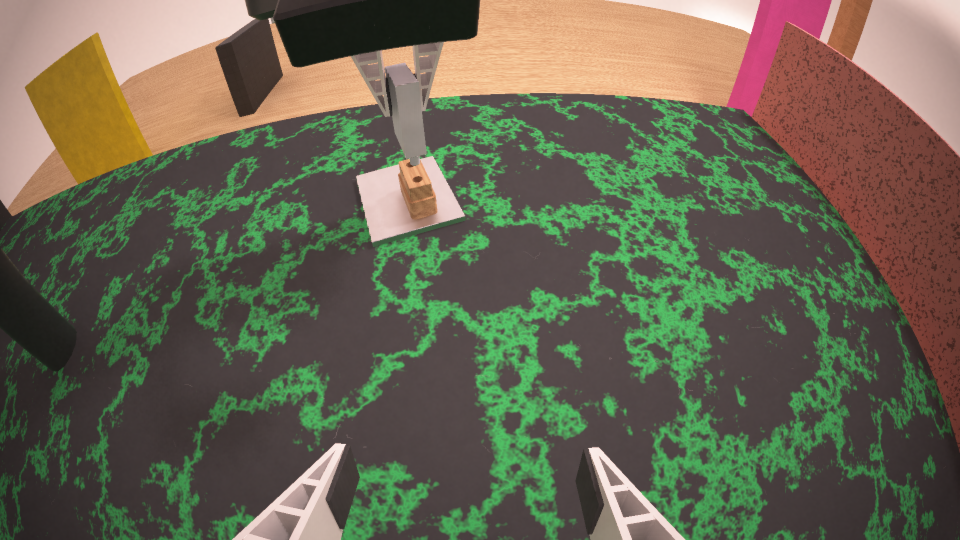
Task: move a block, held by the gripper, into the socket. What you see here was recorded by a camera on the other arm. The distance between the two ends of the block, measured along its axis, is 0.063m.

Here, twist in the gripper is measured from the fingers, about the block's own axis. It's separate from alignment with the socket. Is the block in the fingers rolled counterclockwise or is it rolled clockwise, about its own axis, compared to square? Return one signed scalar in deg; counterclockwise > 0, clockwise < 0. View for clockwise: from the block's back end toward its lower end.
9
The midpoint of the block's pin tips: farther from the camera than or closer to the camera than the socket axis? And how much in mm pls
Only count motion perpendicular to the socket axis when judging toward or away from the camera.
0 mm
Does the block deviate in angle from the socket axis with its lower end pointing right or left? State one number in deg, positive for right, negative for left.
0
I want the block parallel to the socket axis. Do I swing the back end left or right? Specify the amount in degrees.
0 degrees
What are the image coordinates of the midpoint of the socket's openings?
[414, 171]
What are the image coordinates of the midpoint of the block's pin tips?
[411, 156]
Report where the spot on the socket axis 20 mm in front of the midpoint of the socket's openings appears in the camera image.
[410, 148]
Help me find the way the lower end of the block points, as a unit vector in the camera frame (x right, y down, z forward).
[0.01, 0.62, 0.78]
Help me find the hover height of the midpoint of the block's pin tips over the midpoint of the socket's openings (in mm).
14 mm
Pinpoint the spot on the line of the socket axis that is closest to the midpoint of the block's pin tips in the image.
[411, 155]
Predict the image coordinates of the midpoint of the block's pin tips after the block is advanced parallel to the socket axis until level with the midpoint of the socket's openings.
[414, 171]
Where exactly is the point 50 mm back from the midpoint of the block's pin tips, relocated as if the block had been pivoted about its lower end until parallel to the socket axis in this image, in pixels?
[403, 91]
